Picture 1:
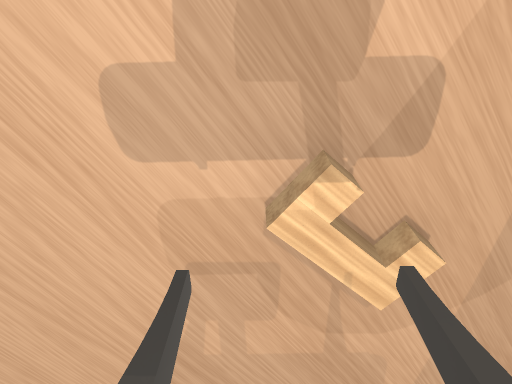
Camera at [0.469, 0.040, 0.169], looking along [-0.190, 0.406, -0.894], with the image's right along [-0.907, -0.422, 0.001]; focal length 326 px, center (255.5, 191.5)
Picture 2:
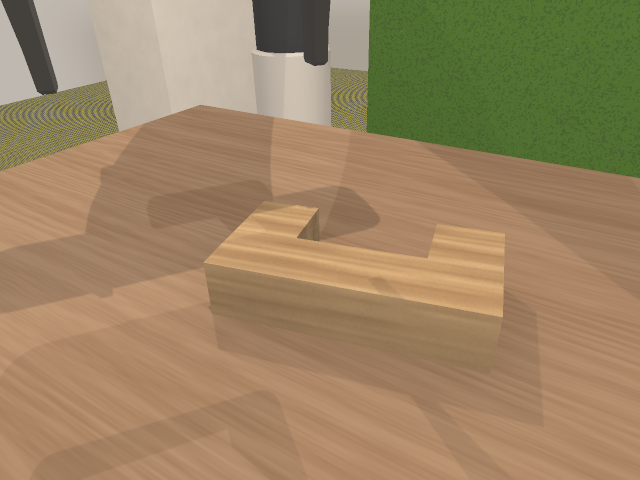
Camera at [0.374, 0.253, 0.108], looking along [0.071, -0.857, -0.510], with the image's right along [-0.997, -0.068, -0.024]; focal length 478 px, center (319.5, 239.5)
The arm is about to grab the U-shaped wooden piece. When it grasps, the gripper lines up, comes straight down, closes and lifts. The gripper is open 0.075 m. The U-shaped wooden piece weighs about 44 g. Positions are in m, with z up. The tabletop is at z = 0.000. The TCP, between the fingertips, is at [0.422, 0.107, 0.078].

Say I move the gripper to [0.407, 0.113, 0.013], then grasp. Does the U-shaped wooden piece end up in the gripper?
Yes
